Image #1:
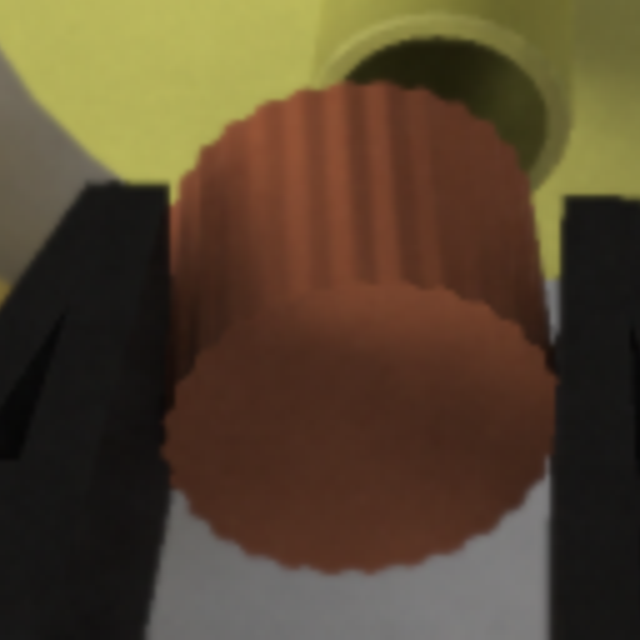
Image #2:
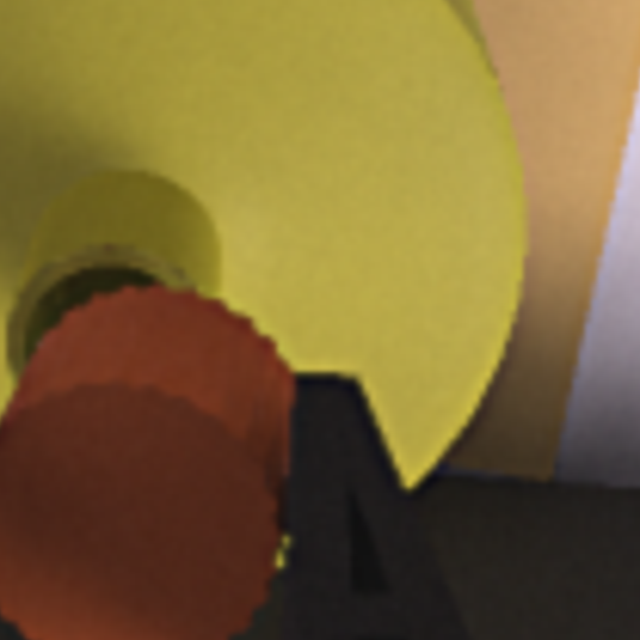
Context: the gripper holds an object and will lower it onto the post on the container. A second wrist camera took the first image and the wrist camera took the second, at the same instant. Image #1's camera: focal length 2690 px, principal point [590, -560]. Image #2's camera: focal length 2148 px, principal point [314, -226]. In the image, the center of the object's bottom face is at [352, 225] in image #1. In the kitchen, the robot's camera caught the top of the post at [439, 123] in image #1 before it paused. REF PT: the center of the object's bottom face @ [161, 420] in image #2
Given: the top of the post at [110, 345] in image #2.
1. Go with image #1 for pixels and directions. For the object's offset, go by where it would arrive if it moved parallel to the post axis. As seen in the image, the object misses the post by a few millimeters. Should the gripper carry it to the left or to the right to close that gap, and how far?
To the right, 4.0 mm
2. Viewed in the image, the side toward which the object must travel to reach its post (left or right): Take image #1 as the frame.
Right
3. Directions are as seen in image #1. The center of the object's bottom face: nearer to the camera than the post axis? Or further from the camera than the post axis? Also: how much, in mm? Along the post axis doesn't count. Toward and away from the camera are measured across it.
nearer, 0.6 mm
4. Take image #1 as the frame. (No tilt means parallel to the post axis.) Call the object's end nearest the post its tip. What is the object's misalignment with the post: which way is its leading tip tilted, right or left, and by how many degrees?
Left, 7 degrees
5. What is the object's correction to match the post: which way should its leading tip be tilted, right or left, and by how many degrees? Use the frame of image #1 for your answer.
Right, 7 degrees
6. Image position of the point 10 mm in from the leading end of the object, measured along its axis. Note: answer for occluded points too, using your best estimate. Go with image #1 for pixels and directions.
[361, 373]
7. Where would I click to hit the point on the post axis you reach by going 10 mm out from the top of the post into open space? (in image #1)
[429, 256]
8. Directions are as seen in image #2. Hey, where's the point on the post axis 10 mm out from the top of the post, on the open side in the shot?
[98, 414]
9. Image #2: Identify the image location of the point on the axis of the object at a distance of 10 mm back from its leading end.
[132, 498]
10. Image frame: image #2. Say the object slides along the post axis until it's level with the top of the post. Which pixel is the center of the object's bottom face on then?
[169, 358]
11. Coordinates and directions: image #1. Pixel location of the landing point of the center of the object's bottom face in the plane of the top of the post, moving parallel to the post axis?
[364, 108]
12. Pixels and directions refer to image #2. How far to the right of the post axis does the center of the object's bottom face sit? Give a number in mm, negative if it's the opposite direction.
+4.1
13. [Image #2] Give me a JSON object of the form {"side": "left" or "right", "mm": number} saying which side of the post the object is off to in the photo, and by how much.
{"side": "right", "mm": 4.1}
